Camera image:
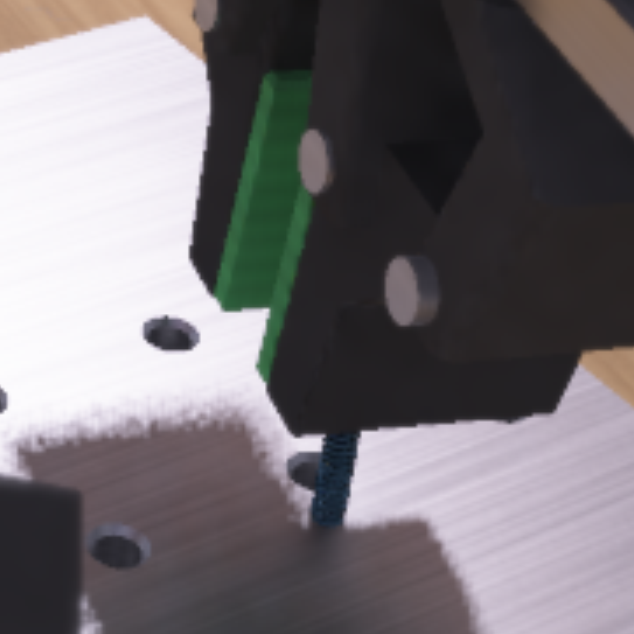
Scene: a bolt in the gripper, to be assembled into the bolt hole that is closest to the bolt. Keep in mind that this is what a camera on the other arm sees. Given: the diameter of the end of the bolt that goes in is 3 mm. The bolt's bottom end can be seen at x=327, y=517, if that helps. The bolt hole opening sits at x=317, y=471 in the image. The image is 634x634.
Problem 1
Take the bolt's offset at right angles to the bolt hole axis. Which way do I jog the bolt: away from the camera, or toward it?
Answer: away
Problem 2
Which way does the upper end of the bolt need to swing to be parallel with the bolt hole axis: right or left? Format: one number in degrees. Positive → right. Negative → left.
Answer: 4
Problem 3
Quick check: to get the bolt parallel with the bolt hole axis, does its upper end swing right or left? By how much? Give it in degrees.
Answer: 4° right
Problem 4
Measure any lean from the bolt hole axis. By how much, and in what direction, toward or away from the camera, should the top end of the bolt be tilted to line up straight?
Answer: 6° toward the camera
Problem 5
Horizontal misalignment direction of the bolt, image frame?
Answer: right
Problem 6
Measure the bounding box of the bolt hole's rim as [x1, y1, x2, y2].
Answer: [293, 456, 341, 487]
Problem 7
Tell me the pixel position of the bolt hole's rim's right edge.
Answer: x=341, y=477
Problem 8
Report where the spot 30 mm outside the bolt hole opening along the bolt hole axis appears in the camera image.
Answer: x=390, y=183
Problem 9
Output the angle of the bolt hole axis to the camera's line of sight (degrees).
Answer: 51
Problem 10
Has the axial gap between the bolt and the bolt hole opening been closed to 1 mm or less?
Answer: Yes
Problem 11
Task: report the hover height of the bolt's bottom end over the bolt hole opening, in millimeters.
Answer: 0.3
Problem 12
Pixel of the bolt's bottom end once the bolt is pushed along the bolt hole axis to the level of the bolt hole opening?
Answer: x=326, y=520
